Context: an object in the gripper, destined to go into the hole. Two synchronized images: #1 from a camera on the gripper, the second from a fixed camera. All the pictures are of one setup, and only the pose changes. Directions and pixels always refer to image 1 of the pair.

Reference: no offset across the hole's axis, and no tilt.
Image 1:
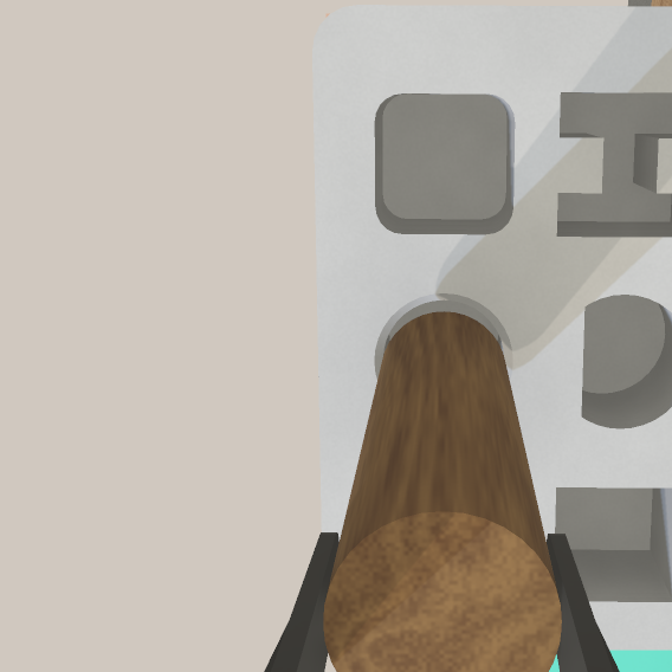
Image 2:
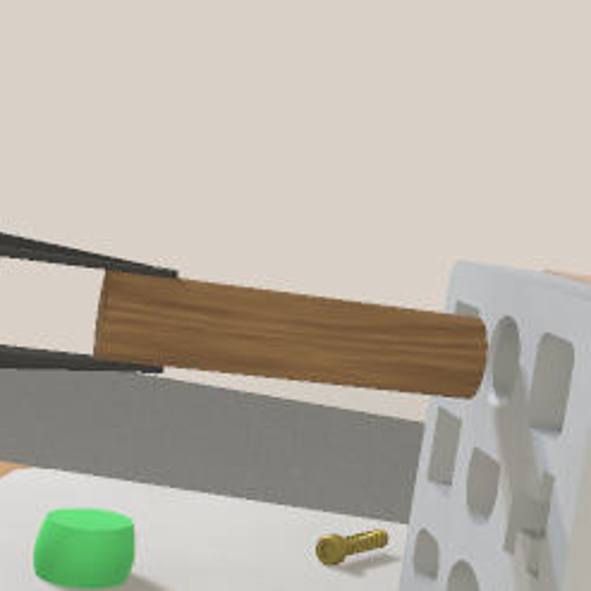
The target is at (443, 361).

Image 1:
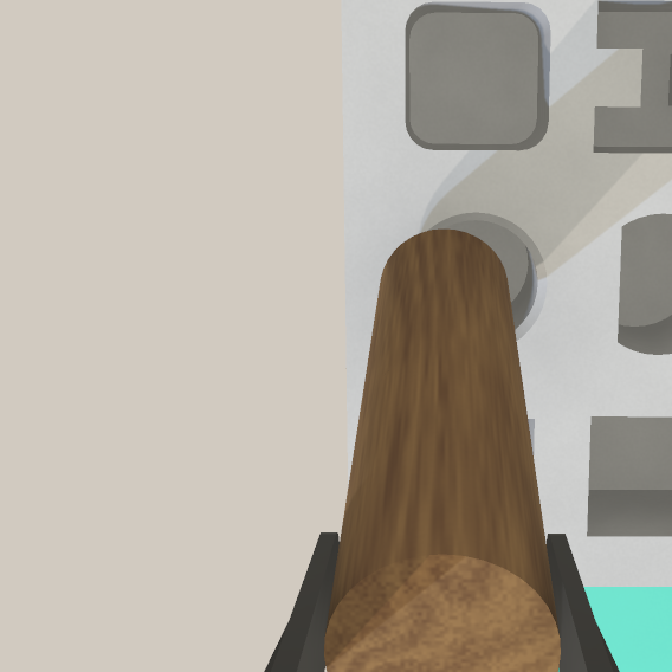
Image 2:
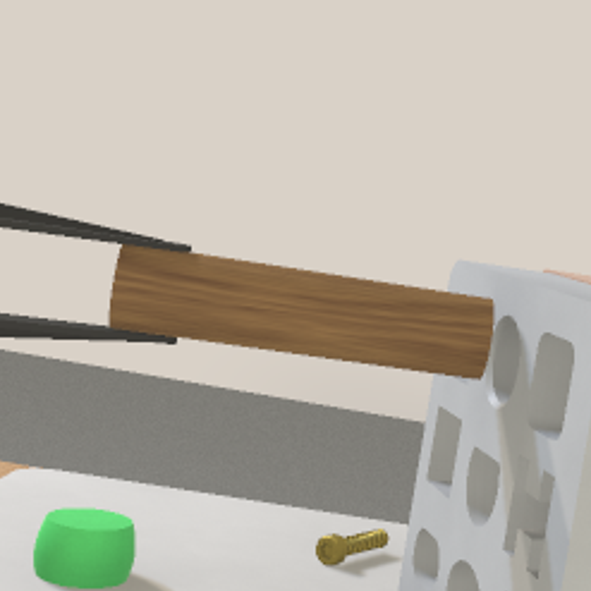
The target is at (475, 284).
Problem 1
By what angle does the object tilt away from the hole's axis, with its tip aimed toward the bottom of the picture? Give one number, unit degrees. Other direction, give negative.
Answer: -11

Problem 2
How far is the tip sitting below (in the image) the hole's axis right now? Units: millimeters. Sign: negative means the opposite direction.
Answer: 0

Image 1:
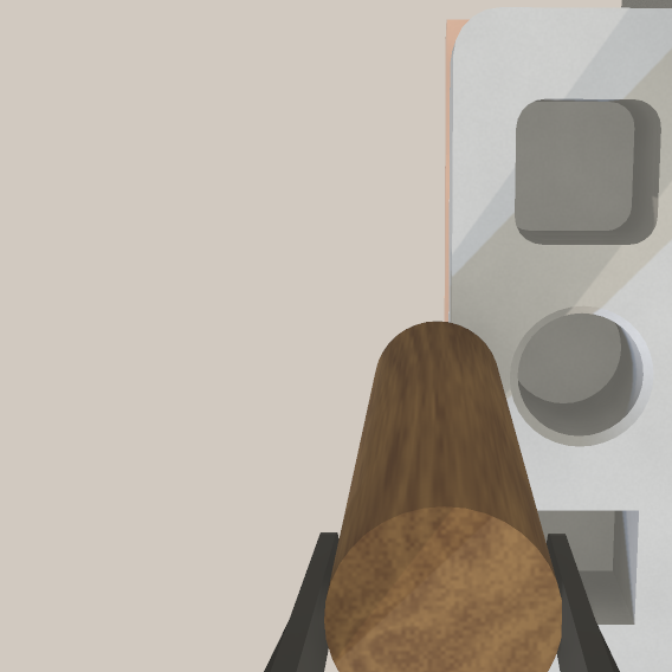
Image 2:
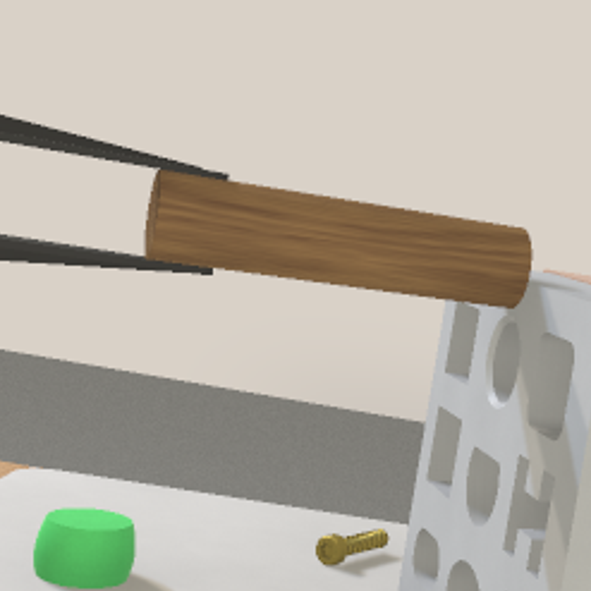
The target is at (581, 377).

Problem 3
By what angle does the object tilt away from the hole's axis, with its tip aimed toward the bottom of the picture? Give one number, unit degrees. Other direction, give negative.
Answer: 0

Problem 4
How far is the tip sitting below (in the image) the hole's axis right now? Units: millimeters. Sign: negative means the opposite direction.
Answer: 1

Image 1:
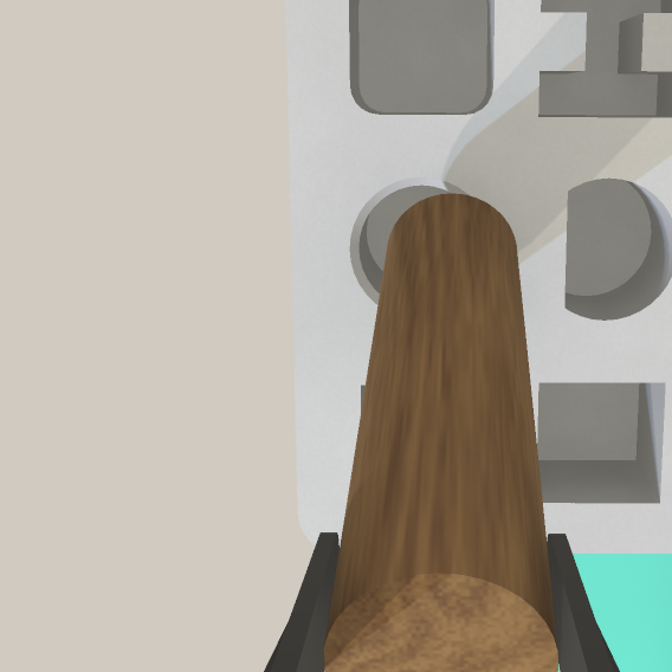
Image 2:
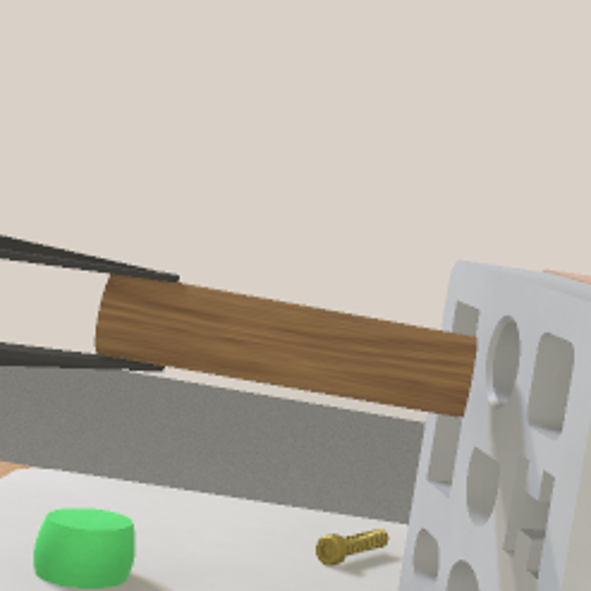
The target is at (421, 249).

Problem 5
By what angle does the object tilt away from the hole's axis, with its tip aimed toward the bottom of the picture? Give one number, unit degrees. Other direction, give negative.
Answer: -16

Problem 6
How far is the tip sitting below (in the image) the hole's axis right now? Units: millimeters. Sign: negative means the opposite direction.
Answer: 0

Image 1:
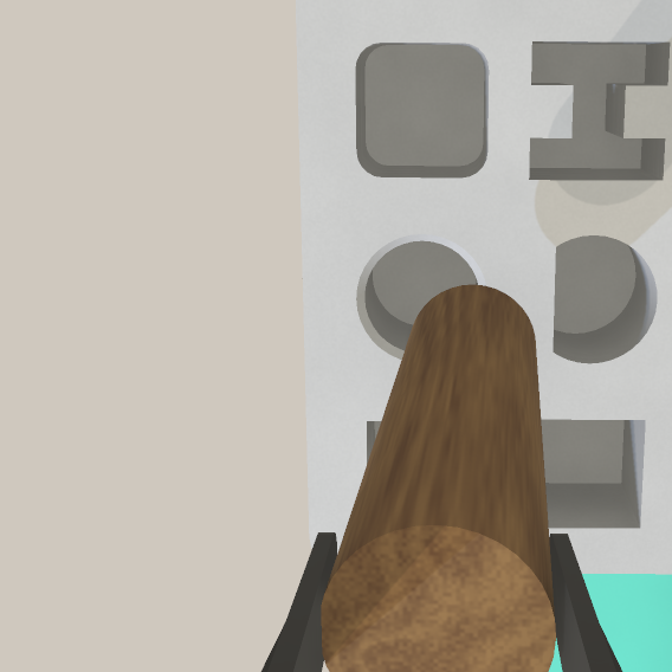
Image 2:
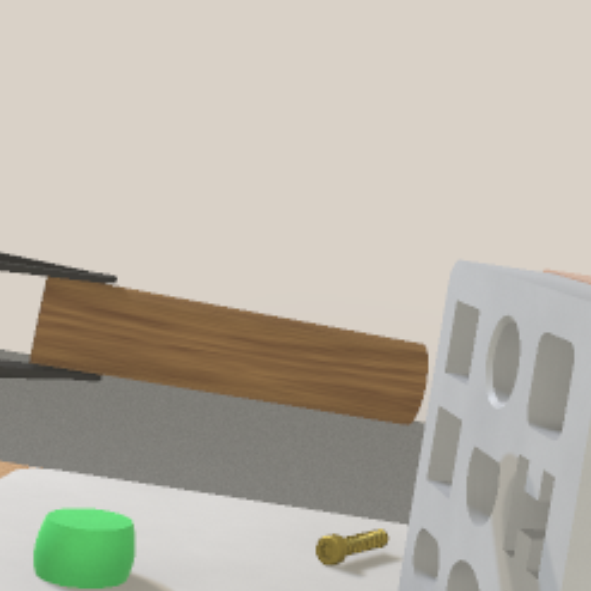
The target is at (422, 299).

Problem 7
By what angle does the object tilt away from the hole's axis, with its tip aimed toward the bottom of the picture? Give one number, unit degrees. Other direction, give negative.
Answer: -2

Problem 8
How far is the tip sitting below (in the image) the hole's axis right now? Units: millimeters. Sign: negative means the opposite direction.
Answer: 4

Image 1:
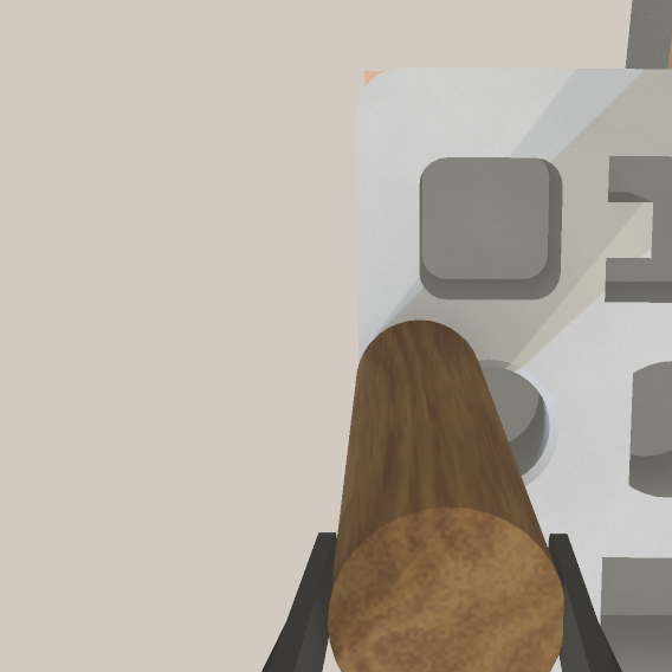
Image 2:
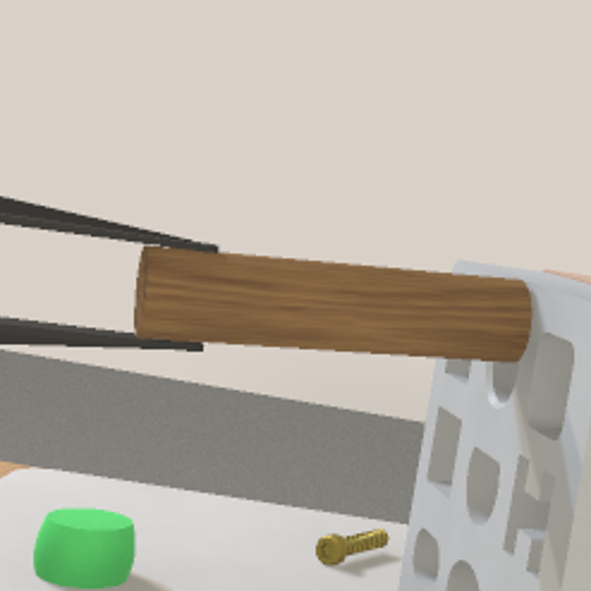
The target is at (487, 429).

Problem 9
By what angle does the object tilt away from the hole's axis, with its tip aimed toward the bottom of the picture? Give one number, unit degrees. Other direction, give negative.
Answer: 0

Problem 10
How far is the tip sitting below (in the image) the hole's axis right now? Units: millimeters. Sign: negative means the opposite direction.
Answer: -11
